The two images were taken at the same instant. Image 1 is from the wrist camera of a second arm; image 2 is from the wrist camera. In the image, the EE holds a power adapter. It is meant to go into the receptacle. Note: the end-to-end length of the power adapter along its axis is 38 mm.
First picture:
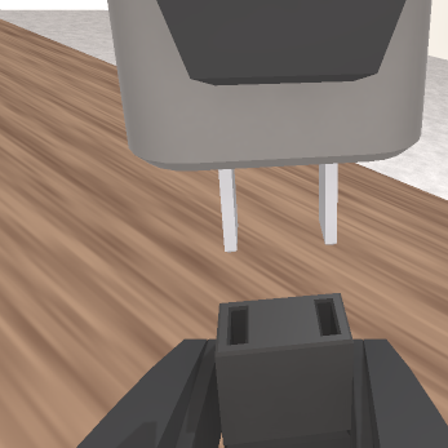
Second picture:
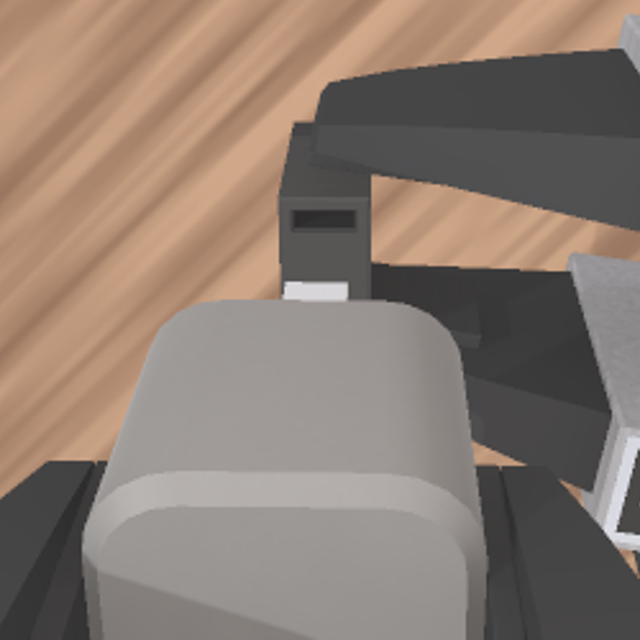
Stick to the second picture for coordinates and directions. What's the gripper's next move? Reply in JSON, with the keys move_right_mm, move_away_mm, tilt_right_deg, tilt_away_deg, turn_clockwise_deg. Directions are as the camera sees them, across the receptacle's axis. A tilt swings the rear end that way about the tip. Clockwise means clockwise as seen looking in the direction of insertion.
{"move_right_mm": 0.0, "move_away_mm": 0.0, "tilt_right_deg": 0, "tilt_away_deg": 0, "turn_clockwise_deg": 0}
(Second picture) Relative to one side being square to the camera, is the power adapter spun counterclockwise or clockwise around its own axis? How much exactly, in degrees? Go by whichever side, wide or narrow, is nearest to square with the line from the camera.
Counterclockwise, 5 deg
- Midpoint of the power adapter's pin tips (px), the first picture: (280, 236)
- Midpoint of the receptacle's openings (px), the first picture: (283, 320)
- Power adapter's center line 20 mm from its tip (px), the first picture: (275, 91)
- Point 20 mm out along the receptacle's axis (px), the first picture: (279, 195)
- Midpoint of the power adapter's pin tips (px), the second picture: (317, 340)
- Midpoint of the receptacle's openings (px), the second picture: (324, 269)
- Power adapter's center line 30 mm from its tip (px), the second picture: (294, 579)
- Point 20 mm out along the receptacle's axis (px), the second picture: (314, 377)
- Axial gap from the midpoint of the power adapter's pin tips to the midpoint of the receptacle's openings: 13.8 mm
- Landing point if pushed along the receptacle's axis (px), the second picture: (324, 270)
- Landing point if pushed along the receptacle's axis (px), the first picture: (282, 320)
